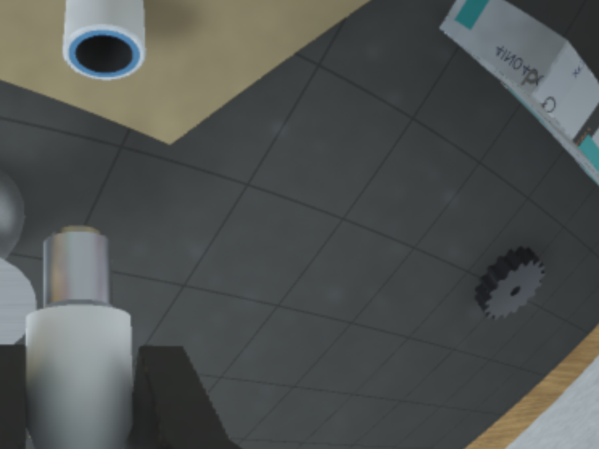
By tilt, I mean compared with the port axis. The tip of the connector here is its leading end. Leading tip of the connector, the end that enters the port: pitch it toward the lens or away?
Away
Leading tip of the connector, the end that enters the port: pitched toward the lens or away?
Toward the lens
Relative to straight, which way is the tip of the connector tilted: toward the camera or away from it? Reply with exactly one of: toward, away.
toward
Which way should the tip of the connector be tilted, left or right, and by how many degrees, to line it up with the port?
Right, 4 degrees
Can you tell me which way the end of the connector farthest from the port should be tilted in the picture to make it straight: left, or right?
Left
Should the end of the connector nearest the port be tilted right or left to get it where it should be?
right
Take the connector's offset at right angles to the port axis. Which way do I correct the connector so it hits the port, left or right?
right
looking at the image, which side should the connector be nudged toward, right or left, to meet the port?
right
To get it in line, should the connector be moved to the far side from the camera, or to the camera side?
To the far side from the camera, 1 mm.
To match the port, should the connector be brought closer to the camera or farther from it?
Farther
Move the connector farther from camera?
Yes
